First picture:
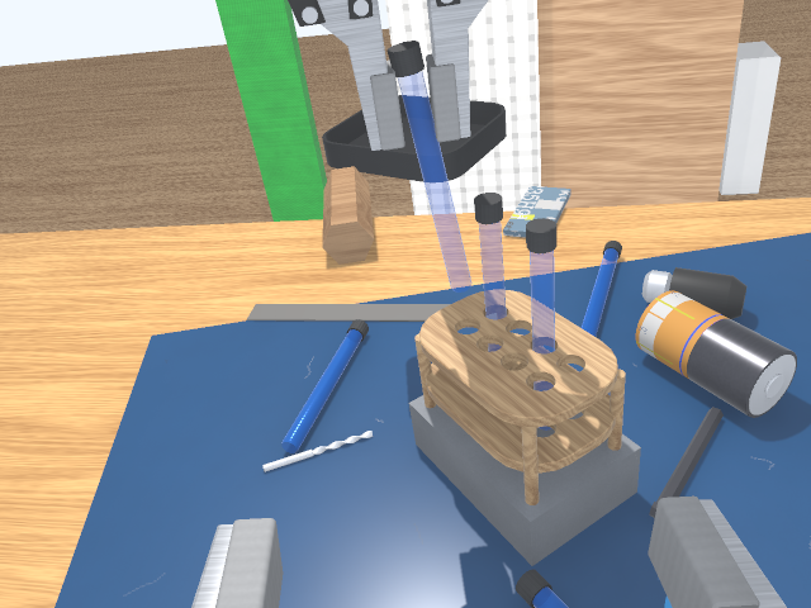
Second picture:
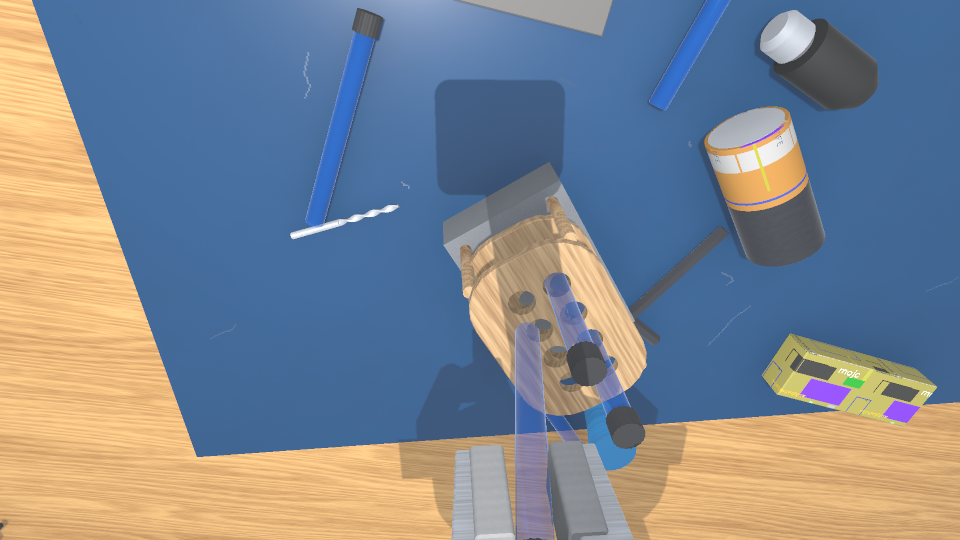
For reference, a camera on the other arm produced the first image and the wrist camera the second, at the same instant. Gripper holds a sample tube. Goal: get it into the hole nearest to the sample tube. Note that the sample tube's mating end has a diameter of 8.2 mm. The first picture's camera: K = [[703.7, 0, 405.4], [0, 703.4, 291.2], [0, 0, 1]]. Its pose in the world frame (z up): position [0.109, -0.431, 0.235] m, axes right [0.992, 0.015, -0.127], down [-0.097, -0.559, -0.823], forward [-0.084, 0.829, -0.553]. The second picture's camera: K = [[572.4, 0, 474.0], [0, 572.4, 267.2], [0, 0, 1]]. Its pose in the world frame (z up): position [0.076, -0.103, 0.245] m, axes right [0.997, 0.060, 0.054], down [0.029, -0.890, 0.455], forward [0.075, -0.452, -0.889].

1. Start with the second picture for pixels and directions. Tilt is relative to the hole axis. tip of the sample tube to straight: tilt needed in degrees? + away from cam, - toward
-2°
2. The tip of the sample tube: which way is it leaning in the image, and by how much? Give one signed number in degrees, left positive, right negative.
-6°
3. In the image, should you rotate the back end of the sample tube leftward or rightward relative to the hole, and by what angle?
Rightward, 6°
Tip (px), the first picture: (461, 286)
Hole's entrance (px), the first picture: (467, 326)
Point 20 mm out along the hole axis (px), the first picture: (463, 284)
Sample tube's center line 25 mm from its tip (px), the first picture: (448, 230)
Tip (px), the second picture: (527, 331)
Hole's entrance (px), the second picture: (522, 302)
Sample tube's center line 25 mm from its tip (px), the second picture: (528, 377)
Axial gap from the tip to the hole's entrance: 19.0 mm
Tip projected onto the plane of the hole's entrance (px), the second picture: (520, 302)
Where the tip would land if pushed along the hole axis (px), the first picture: (465, 326)
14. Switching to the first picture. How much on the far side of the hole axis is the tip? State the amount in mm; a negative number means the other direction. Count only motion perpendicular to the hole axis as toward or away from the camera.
0.0
